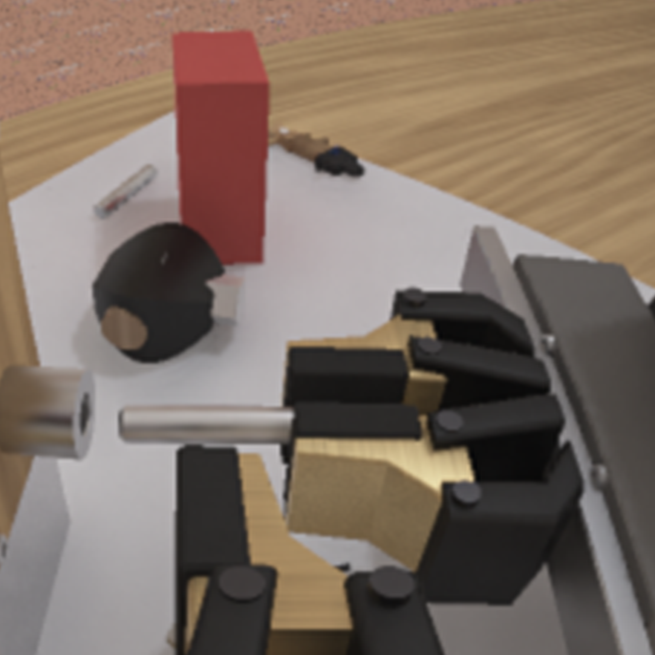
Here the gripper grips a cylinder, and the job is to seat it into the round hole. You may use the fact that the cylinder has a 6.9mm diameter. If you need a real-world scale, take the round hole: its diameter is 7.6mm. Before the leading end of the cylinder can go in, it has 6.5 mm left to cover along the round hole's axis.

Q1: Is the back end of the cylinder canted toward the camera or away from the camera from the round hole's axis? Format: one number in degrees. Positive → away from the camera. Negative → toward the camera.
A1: 5
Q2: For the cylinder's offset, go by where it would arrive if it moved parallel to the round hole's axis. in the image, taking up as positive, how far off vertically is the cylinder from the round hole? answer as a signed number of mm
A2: -1 mm
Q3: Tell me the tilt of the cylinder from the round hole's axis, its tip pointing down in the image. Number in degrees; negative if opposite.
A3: 4
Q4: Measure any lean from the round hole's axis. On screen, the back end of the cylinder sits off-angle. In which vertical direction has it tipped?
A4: Up
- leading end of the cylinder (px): (119, 424)
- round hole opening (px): (85, 414)
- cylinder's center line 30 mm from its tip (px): (284, 425)
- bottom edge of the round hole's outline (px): (83, 435)
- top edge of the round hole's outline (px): (86, 394)
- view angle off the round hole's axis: 77°
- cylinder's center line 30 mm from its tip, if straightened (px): (284, 437)
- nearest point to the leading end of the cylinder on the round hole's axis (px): (119, 417)
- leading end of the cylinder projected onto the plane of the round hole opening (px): (84, 421)
